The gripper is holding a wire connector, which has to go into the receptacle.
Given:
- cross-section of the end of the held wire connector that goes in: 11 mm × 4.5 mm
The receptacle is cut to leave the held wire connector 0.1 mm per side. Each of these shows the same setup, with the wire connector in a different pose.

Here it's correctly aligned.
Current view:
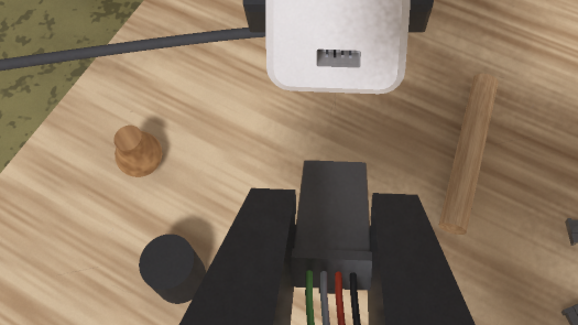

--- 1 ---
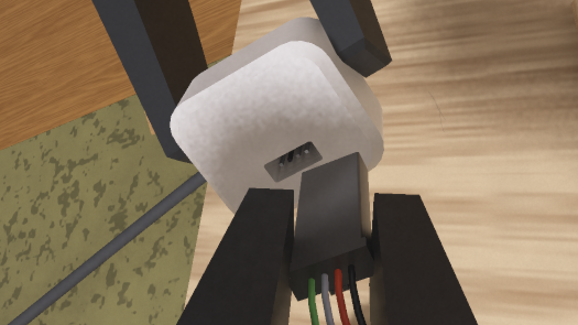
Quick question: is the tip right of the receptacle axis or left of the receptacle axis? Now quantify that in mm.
7.9 mm right
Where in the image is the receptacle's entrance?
[293, 162]
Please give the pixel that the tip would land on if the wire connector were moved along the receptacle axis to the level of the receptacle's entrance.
[337, 140]

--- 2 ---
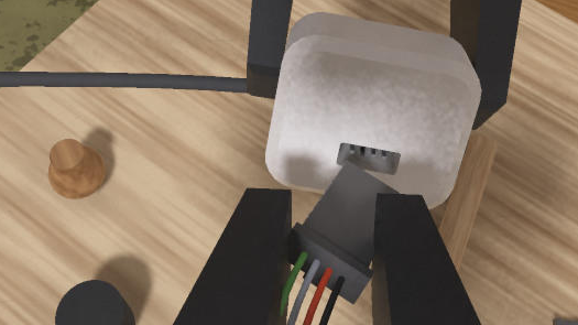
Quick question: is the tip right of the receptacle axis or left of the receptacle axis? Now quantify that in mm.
0.3 mm left
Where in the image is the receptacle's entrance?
[368, 158]
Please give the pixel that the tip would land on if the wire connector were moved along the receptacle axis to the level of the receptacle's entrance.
[367, 168]
